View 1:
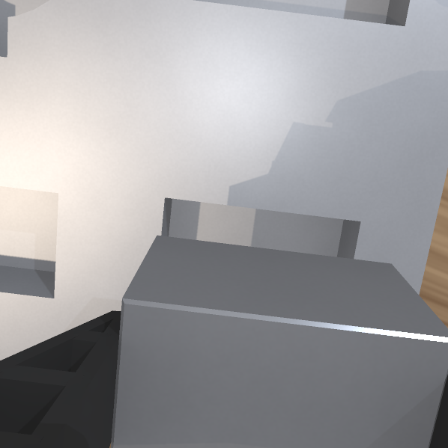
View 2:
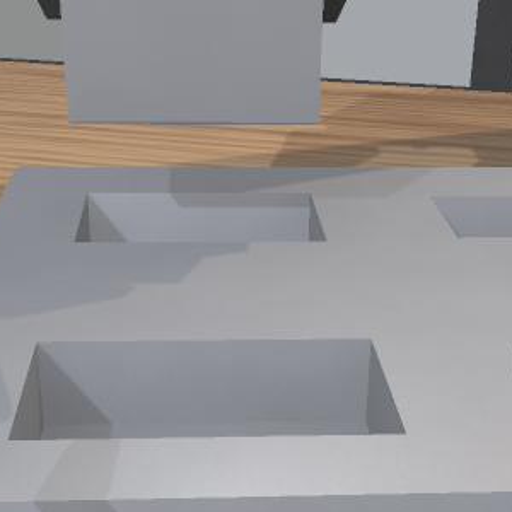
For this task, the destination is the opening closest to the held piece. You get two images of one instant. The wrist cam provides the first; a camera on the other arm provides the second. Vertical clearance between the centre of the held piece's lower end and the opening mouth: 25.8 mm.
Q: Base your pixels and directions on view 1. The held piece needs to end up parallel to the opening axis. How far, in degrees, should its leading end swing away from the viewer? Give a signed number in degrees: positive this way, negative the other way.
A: 0
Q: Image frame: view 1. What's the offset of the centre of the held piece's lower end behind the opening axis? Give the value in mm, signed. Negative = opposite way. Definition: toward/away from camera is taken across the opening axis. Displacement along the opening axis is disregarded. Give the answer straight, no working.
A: +0.3
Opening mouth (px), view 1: x=254, y=271
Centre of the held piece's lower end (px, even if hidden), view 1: x=263, y=318
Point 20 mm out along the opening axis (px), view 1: x=257, y=305
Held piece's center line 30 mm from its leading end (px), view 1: x=274, y=414
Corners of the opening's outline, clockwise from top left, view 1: x=164, y=197, x=360, y=221, x=338, y=340, x=153, y=318
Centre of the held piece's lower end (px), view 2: x=193, y=107
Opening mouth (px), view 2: x=200, y=216
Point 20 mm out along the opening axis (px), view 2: x=199, y=132
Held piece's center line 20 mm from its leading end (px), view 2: x=192, y=15
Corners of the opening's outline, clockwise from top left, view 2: x=87, y=193, x=310, y=193, x=327, y=241, x=74, y=242
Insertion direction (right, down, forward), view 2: [-0.02, 0.89, 0.46]
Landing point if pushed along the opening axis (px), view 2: x=195, y=216
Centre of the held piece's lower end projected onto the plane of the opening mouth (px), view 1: x=258, y=271
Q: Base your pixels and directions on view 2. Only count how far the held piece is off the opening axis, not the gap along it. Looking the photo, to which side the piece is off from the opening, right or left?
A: Left
